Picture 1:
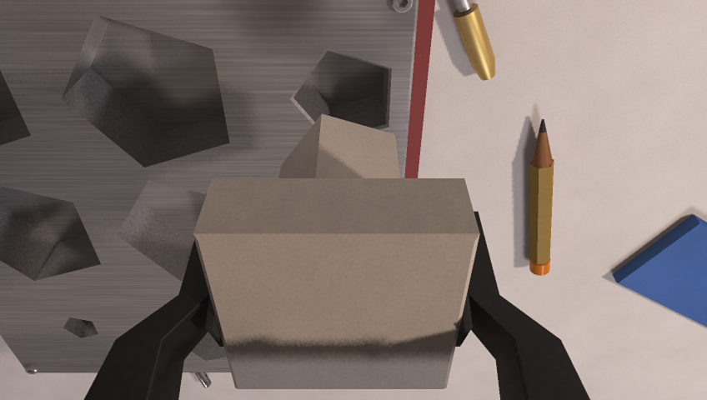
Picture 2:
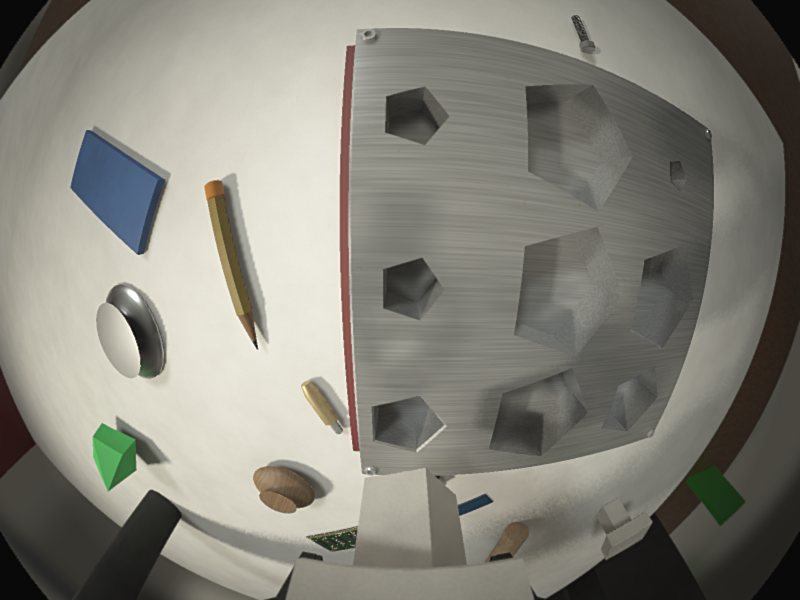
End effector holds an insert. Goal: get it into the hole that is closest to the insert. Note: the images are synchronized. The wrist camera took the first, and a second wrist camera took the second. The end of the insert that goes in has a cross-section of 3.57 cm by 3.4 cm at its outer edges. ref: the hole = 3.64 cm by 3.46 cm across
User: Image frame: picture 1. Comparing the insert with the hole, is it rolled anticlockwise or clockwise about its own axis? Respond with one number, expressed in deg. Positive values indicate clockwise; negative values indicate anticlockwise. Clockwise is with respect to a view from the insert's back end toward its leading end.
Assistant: 0

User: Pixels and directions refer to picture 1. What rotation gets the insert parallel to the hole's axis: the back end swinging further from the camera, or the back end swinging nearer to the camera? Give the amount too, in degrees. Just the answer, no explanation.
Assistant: 0°

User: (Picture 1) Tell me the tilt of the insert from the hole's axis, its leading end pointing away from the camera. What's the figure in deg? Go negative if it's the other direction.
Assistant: 0

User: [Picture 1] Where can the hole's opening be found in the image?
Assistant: (345, 99)

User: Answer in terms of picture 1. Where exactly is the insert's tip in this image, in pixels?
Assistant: (343, 163)

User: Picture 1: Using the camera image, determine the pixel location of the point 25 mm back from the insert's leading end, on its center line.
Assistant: (341, 217)

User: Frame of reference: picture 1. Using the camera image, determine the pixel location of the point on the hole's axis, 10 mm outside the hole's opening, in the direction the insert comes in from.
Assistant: (344, 112)

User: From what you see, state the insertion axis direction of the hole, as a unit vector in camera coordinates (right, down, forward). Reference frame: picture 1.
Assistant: [0.00, -0.64, 0.77]

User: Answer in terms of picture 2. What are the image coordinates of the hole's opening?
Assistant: (406, 426)

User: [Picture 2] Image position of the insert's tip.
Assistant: (406, 493)

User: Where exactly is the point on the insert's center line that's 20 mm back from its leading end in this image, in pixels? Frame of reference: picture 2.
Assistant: (406, 537)

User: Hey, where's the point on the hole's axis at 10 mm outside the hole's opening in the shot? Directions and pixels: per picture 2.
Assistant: (406, 440)

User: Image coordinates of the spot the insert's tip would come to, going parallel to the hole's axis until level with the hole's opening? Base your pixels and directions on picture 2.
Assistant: (406, 426)

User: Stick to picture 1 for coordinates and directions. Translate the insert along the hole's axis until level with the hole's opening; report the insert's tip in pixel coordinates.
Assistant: (344, 98)

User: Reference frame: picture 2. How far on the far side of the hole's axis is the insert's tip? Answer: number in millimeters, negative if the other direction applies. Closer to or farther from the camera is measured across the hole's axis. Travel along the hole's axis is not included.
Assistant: 0.2
